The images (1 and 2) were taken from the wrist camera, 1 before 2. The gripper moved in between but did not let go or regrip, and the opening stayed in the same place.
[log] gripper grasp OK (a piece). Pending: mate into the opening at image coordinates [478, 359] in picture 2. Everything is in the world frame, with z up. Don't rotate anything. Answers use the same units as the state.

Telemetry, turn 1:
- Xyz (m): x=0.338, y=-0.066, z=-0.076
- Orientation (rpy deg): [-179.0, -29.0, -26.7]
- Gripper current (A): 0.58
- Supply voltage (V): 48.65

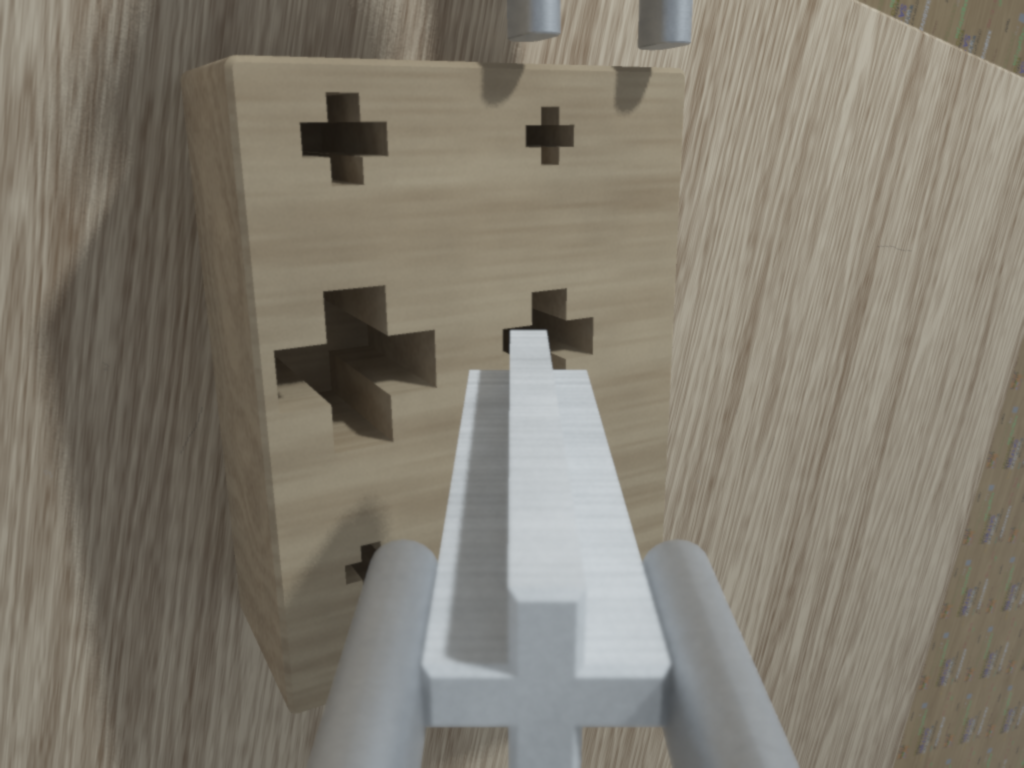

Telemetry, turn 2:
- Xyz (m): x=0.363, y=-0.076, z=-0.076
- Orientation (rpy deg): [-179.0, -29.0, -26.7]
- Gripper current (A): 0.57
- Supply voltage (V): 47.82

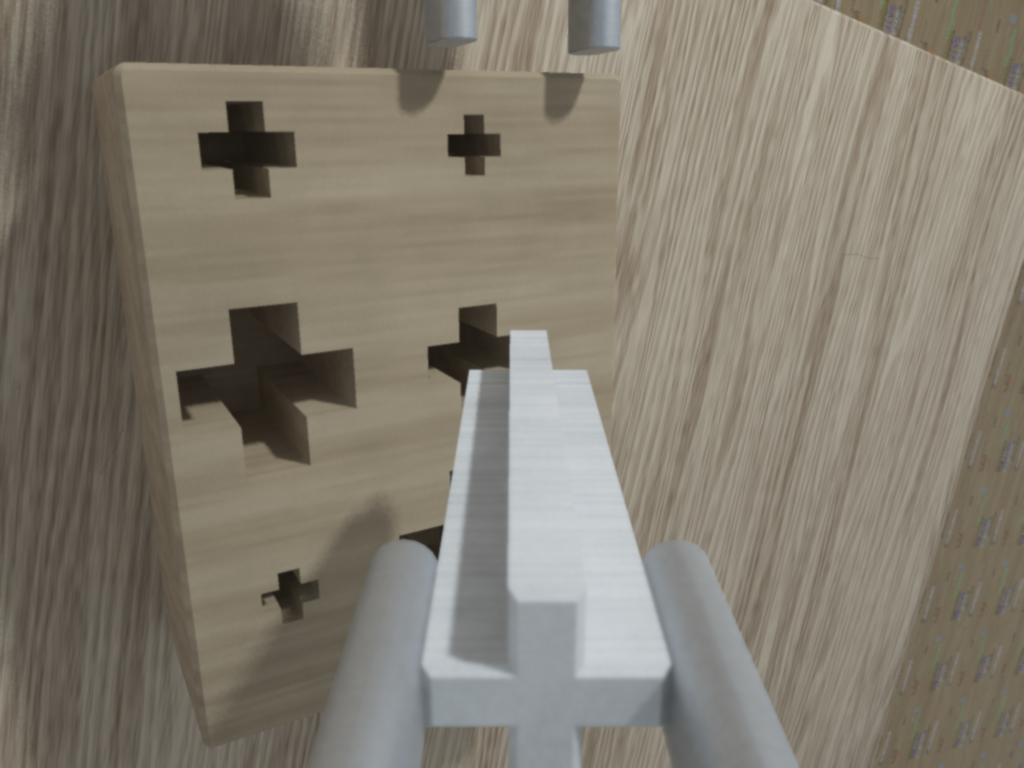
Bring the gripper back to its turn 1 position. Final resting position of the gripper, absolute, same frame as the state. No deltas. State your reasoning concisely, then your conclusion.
Now at x=0.363, y=-0.076, z=-0.076
Move by x=-0.025, y=0.010, z=0.000
x: 0.363 - 0.025 = 0.338
y: -0.076 + 0.010 = -0.066
z: -0.076 + 0.000 = -0.076
Final answer: x=0.338, y=-0.066, z=-0.076
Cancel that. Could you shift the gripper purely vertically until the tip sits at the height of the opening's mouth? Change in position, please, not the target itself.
x=0.000, y=0.000, z=-0.045
